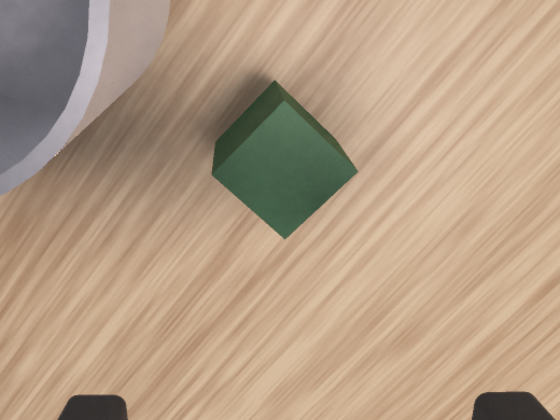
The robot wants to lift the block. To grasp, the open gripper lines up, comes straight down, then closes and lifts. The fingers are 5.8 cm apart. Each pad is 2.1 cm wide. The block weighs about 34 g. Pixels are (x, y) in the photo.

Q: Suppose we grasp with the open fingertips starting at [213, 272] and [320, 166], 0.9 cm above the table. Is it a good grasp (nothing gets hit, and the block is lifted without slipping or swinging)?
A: No
